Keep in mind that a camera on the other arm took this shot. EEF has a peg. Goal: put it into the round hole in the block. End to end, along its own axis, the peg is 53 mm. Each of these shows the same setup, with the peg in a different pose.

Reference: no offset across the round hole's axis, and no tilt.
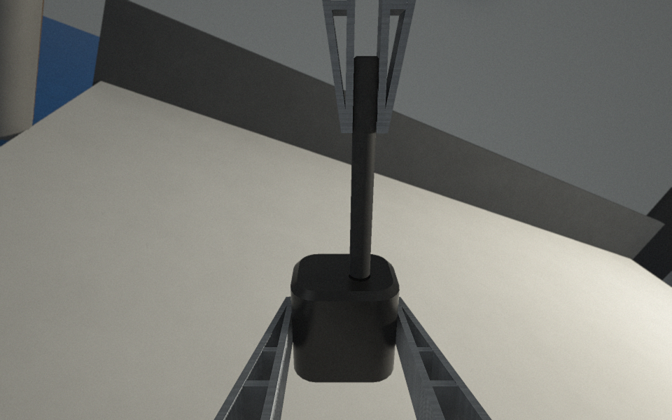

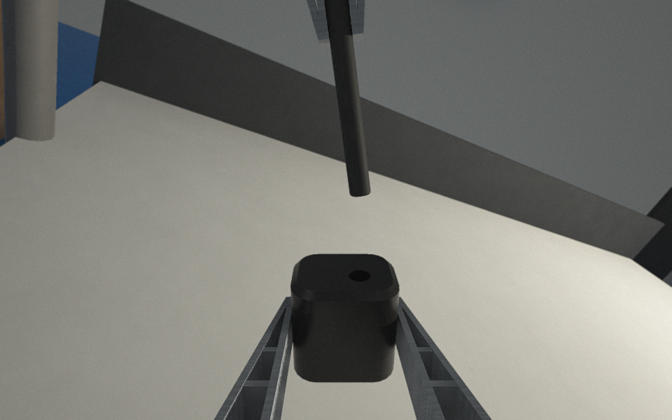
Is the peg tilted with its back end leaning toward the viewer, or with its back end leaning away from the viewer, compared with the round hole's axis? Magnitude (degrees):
away, 6°

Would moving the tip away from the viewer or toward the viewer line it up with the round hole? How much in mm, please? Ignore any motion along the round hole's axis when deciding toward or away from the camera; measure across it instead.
toward, 4.3 mm

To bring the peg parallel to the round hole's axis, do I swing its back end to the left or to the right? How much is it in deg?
right, 9°

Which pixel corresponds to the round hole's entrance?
(359, 275)

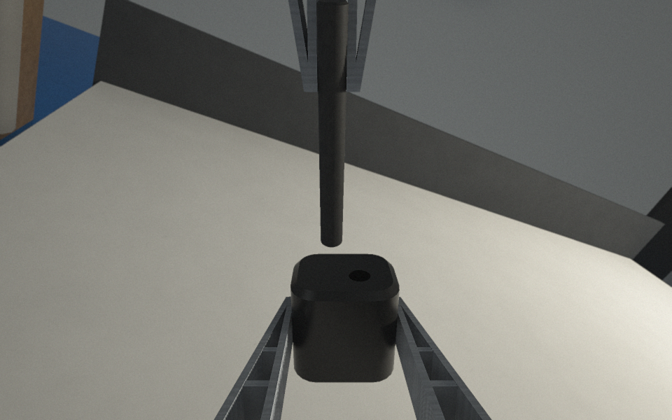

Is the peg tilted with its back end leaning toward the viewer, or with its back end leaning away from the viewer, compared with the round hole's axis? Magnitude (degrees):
toward, 16°

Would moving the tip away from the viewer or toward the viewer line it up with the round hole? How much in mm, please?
away, 1.6 mm

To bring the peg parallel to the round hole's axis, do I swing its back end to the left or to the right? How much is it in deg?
left, 1°

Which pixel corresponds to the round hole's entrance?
(359, 275)

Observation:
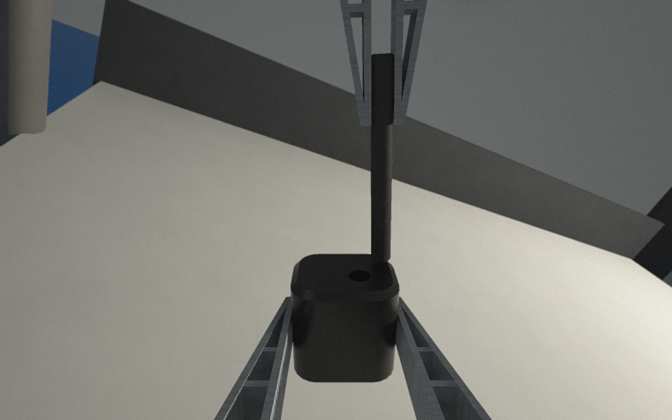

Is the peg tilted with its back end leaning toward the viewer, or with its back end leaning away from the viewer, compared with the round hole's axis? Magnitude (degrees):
0°

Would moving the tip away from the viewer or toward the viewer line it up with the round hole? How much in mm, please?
toward, 8.0 mm

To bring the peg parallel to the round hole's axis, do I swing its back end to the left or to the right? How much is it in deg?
right, 2°

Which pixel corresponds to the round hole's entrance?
(359, 275)

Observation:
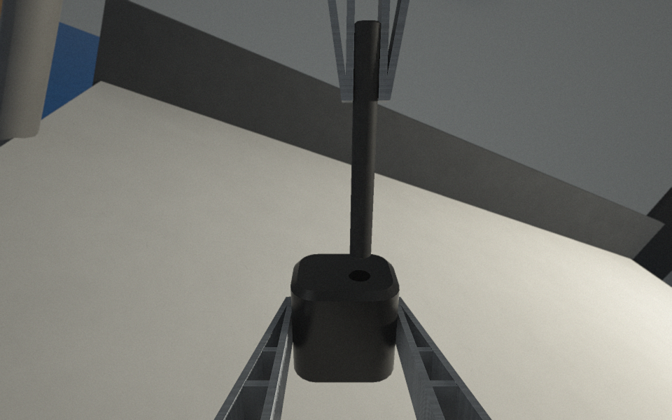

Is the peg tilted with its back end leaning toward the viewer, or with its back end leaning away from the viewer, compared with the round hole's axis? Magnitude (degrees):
0°

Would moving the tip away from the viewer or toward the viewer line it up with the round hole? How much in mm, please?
away, 1.4 mm

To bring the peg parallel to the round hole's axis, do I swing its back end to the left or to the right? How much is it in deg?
0°

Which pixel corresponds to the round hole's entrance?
(359, 275)

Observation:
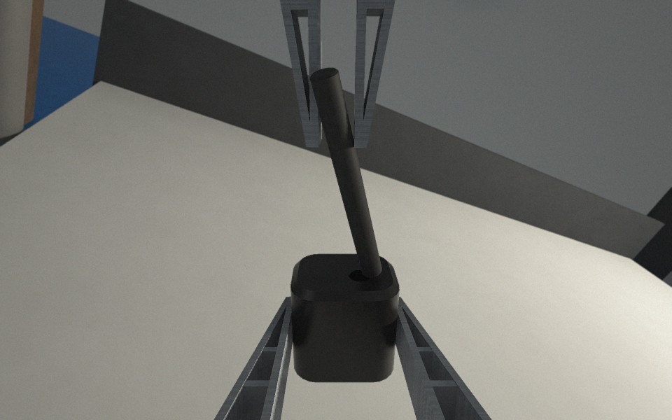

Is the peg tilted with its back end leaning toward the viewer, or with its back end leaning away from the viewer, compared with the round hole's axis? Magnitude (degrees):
toward, 18°

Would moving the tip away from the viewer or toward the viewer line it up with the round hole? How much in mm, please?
toward, 1.1 mm

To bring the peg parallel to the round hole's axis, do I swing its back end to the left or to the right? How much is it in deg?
right, 11°

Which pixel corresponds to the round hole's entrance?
(359, 275)

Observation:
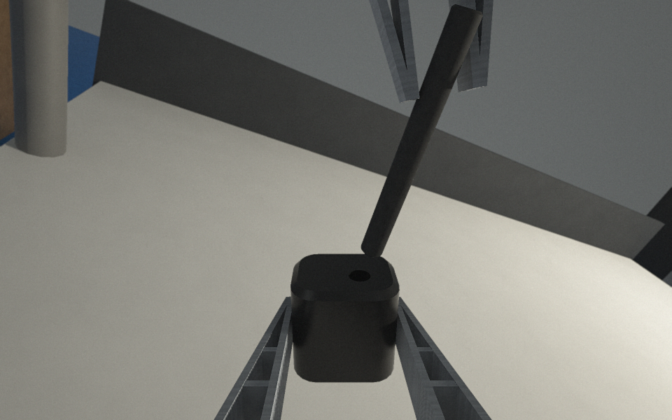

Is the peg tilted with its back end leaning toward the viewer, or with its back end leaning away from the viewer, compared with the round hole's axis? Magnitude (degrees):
toward, 10°

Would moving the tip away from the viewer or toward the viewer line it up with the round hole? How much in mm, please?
away, 5.3 mm

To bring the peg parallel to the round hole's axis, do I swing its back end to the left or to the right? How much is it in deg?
left, 15°

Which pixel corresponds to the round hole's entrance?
(359, 275)

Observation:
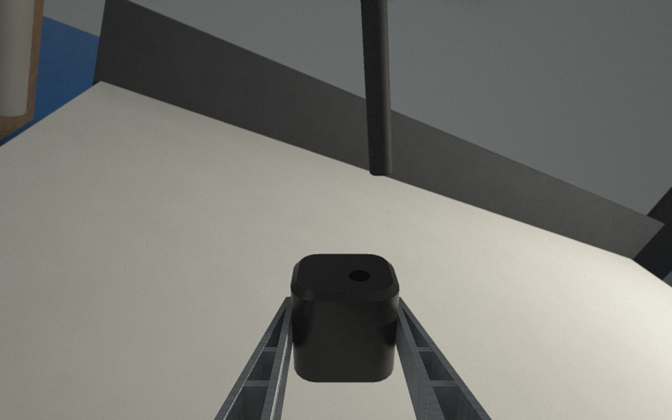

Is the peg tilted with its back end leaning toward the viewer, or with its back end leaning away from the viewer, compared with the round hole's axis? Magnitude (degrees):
away, 1°

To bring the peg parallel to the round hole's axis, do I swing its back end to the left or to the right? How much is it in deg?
right, 5°

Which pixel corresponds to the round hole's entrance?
(359, 275)
